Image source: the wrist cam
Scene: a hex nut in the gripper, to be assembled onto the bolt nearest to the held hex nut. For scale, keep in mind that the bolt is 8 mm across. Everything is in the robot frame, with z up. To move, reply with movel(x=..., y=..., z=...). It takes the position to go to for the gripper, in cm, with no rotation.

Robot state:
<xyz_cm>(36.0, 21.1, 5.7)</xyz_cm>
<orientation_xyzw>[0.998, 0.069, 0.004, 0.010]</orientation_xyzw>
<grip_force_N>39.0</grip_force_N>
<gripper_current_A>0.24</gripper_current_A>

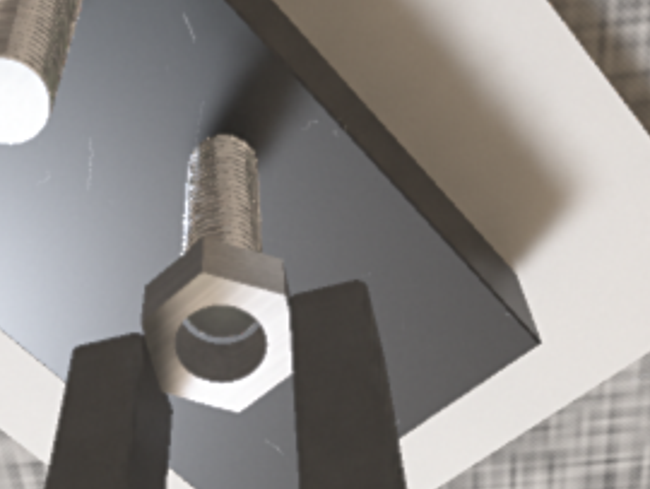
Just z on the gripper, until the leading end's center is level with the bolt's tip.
movel(x=36.0, y=21.1, z=5.7)
